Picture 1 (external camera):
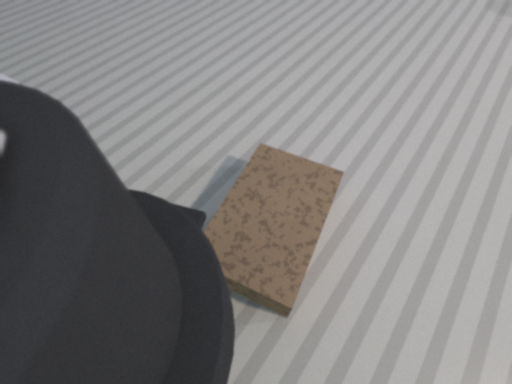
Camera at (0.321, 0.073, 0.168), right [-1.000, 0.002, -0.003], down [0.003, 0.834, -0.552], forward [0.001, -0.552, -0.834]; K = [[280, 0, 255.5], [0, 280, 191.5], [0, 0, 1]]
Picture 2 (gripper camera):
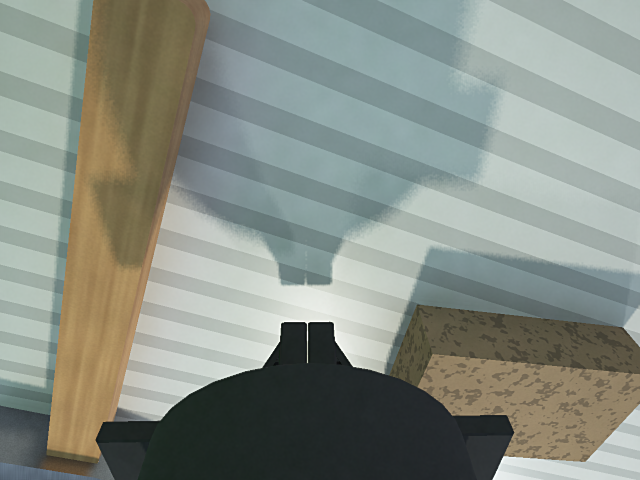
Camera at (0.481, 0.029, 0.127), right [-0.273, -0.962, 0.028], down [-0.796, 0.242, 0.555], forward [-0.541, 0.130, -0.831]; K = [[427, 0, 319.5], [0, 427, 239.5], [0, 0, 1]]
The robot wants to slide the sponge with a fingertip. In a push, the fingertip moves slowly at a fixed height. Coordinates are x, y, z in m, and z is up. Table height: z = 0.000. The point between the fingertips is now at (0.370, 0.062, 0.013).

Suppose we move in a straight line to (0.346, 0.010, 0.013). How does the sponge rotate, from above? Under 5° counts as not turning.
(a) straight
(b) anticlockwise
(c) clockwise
c
